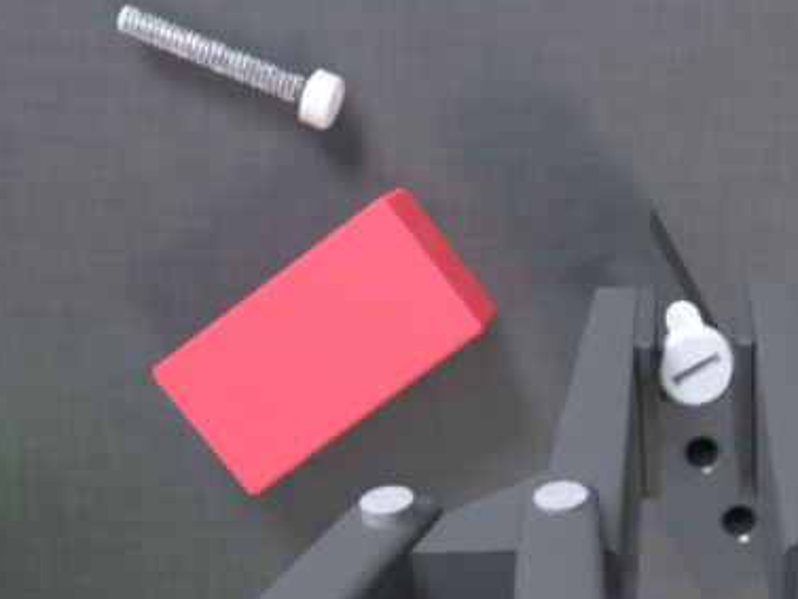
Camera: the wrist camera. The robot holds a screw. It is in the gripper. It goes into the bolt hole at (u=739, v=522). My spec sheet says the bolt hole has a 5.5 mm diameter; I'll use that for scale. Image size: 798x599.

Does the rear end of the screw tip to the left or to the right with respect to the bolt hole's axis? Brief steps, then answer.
Tip at (682, 317)
30 mm back along its center line: (692, 354)
If it were straight, that would be at (681, 363)
The difference has a component of 11.5 px to the right
At about 7.75 px/mm, that's 11.5 / 7.75 = 1.5 mm
Its rear end leans asin(1.5 / 30) = 3° that way, so its tip points to the left
Answer: right

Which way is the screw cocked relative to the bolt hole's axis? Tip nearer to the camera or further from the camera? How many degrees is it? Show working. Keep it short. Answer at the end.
Tip at (682, 317)
30 mm back along its center line: (692, 354)
If it were straight, that would be at (681, 363)
The difference has a component of 7.8 px nearer to the camera
At about 7.54 px/mm, that's 7.8 / 7.54 = 1.0 mm
Its rear end leans asin(1.0 / 30) = 2° that way, so its tip points further from the camera
Answer: further, 2°

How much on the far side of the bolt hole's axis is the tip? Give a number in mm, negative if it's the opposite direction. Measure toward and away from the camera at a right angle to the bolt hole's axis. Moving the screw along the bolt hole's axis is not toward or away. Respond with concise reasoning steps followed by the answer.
Tip at (682, 317), bolt hole at (739, 522)
Gap along the axis ≈ 15.8 mm
Pushed straight in, it lands at (682, 298)
Its miss has a component of 227.8 px nearer to the camera
Scale that way ≈ 5.82 px/mm
Offset = 227.8 / 5.82 = 39.1 mm
Answer: -39.1

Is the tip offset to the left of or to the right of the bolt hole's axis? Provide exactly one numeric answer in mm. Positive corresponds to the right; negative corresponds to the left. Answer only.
-6.8

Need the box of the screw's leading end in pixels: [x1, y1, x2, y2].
[666, 301, 697, 333]

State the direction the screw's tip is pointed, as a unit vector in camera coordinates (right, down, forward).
[-0.02, -0.18, 0.98]

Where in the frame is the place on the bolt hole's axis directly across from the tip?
(743, 557)
